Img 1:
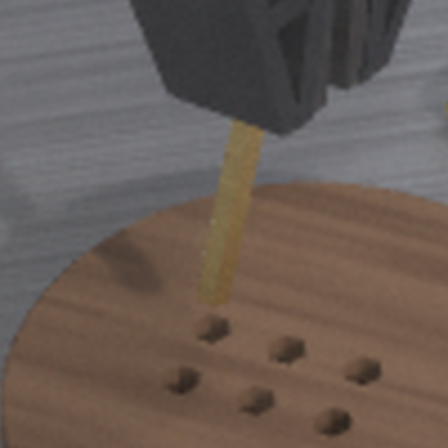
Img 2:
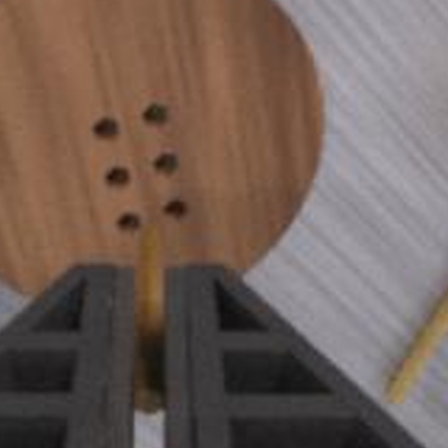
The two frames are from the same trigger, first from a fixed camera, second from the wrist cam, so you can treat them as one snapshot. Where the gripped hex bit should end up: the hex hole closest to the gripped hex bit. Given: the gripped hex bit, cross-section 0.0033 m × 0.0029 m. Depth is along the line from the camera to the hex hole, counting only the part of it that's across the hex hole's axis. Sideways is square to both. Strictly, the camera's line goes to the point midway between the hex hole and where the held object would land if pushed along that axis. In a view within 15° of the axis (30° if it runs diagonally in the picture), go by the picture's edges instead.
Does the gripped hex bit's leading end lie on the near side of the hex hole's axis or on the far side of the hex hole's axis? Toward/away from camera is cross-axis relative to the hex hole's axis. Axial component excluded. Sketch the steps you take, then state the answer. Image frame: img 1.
Img 1: tip at x=212, y=297, hex hole at x=211, y=328
Img 2: tip at x=150, y=233, hex hole at x=129, y=224
Let g be the gap along the axis, d the offset away from img 1's camera, and s the offset to the right in img 1
s ≈ 0.2 mm
In img 1 it looks 2.7 mm out along the axis: 0.71 g + 0.71 d = 2.7
In img 2 it looks 2.1 mm across the axis (right is positive): -0.96 d - 0.28 s = 2.1
Solving: g = 6.0 mm, d = -2.2 mm
Final answer: near side
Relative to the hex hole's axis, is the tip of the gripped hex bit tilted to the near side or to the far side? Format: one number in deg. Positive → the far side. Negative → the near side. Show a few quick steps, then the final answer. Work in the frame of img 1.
Tip at x=212, y=297
10 mm back along its center line: x=231, y=206
If it were straight, that would be at x=209, y=216
The difference has a component of 10.9 px to the far side
At about 7.96 px/mm, that's 10.9 / 7.96 = 1.4 mm
Its tail end leans asin(1.4 / 10) = 8° that way, so its tip points to the near side
Final answer: -8
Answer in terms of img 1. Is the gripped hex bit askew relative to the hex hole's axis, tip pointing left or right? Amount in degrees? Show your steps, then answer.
Tip at x=212, y=297
10 mm back along its center line: x=231, y=206
If it were straight, that would be at x=209, y=216
The difference has a component of 22.5 px right
At about 11.53 px/mm, that's 22.5 / 11.53 = 2.0 mm
Its tail end leans asin(2.0 / 10) = 12° that way, so its tip points left
Final answer: 12 degrees left
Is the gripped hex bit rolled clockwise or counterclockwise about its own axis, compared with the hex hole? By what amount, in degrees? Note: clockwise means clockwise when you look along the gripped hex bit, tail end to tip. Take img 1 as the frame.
Can't tell exactly from this view: somewhere between 19 degrees clockwise and 10 degrees counterclockwise. I'd look again from closer, or from another side.
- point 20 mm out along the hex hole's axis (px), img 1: x=204, y=166
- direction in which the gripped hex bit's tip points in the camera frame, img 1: [-0.06, 0.71, 0.70]
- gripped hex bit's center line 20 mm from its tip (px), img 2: x=149, y=306
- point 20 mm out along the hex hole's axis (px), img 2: x=162, y=300
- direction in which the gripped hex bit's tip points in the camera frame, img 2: [0.00, -0.38, 0.93]
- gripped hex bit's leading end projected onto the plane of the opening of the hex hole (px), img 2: x=140, y=213
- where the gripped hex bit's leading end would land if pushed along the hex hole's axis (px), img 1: x=214, y=346
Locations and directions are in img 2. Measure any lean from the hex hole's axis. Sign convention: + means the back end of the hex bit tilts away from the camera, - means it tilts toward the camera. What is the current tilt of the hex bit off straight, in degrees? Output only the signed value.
-9
